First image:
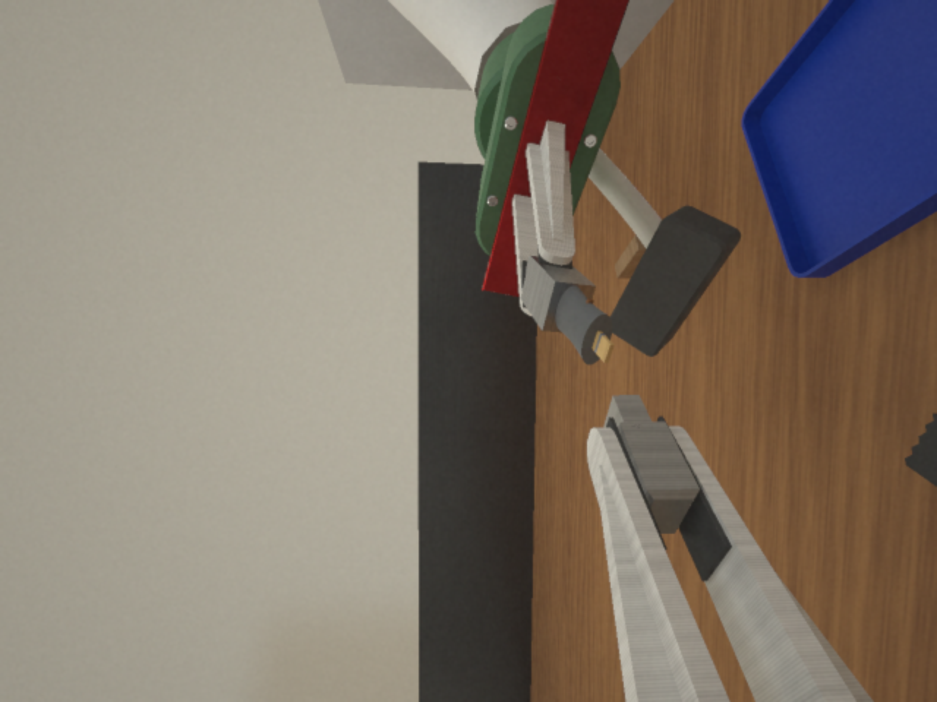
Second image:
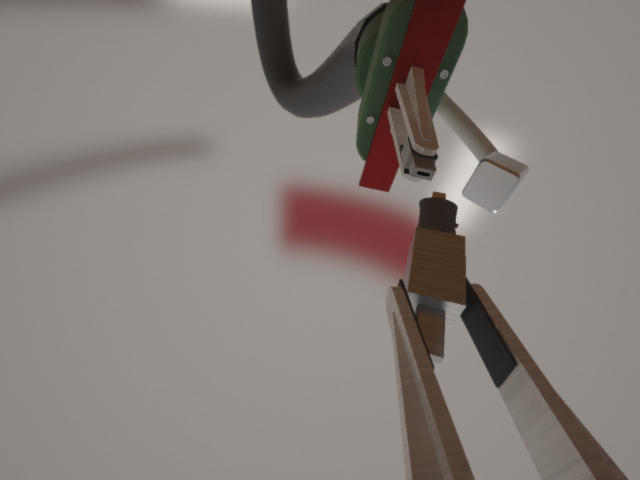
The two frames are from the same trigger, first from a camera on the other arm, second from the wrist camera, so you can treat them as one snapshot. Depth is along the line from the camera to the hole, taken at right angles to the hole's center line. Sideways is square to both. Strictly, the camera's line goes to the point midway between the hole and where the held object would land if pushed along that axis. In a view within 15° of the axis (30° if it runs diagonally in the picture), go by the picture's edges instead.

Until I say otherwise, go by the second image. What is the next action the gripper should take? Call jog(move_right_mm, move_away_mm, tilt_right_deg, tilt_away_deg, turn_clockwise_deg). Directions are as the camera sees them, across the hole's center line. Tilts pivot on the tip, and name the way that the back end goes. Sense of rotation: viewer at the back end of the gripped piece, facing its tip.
jog(-3.6, -1.9, 12, 0, 9)
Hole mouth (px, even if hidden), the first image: [620, 409]
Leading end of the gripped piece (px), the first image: [609, 354]
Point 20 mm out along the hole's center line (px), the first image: [595, 349]
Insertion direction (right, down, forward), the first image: [0.03, 0.61, -0.79]
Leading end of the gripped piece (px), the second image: [439, 193]
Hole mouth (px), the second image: [423, 173]
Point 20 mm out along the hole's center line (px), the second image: [430, 203]
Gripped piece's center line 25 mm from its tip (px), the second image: [435, 241]
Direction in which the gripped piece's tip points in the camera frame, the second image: [0.30, -0.71, 0.64]
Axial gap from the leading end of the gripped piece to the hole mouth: 0.013 m
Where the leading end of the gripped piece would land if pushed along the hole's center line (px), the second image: [433, 174]
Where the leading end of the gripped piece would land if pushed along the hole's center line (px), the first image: [627, 395]
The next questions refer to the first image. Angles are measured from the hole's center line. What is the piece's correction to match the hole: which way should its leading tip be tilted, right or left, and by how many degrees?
Left, 11 degrees
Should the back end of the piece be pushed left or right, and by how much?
Right, 11°
